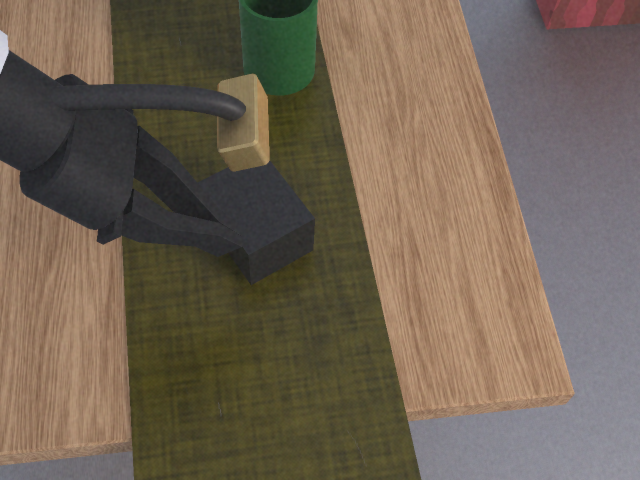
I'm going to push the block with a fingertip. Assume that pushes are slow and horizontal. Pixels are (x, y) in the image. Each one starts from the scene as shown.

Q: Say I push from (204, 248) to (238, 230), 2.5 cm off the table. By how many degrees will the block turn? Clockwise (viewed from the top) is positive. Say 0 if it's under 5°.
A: 0

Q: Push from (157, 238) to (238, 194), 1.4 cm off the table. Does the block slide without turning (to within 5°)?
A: No.

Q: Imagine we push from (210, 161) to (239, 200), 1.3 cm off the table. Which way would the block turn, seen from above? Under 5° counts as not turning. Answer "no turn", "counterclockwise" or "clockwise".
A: no turn
